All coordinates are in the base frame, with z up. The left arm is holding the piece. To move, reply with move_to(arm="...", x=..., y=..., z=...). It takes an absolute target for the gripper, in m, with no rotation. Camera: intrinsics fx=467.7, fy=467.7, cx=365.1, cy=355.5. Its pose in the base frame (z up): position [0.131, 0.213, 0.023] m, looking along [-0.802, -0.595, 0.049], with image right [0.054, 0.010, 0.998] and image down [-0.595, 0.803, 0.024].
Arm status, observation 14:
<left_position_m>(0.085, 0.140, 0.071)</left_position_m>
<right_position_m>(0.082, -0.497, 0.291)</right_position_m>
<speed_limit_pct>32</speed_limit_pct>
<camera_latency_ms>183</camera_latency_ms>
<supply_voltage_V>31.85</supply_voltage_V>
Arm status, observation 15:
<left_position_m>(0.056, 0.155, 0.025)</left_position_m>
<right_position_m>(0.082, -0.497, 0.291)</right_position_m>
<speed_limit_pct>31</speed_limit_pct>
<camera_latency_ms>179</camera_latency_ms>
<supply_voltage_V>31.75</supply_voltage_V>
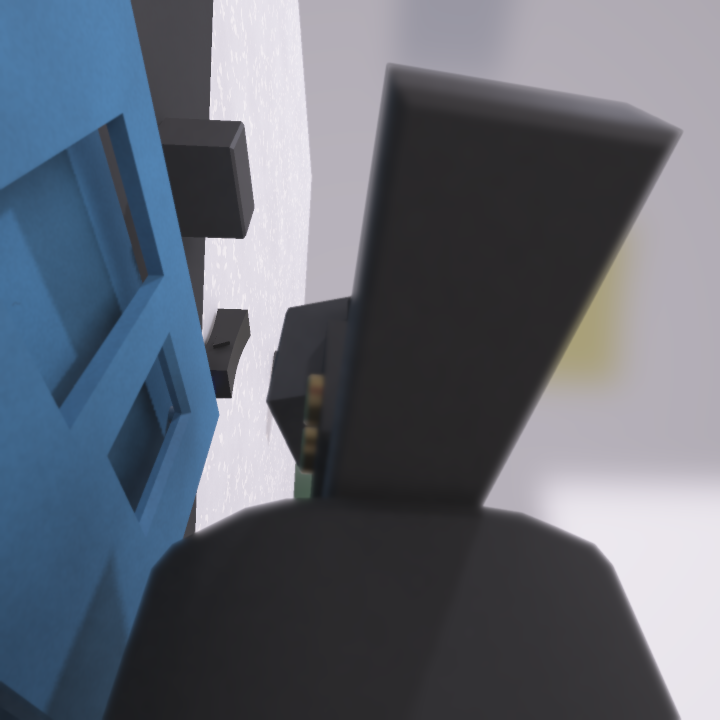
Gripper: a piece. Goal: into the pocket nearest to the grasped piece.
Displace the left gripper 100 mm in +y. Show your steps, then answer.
Now at (0.056, 0.155, 0.025)
Move by (0.000, 0.100, 0.000)
x: 0.056 + 0.000 = 0.056
y: 0.155 + 0.100 = 0.255
z: 0.025 + 0.000 = 0.025
=> move_to(arm="left", x=0.056, y=0.255, z=0.025)
